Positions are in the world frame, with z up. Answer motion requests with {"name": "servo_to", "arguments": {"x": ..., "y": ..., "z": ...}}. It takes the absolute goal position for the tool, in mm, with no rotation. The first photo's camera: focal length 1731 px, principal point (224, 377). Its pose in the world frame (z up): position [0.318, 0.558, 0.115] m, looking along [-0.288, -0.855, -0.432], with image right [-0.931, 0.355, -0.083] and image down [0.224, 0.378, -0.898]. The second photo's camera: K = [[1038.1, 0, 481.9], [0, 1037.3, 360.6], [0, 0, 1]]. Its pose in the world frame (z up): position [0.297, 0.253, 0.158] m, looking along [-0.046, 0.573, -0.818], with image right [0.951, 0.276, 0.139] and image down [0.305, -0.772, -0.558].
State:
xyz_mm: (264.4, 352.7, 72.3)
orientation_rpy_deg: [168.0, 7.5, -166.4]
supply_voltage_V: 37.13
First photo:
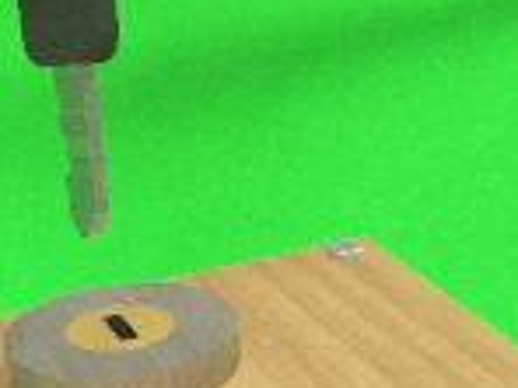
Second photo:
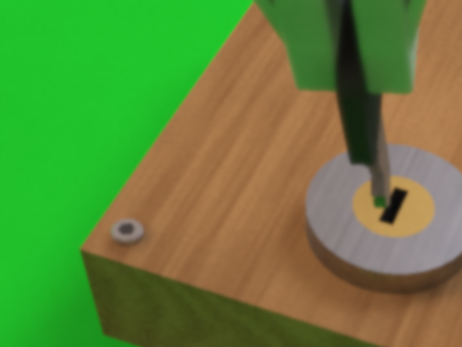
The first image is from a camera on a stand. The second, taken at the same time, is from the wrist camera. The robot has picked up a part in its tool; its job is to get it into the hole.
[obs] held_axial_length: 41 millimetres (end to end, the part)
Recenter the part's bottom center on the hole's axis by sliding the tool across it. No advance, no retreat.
{"name": "servo_to", "arguments": {"x": 264.1, "y": 360.5, "z": 72.3}}
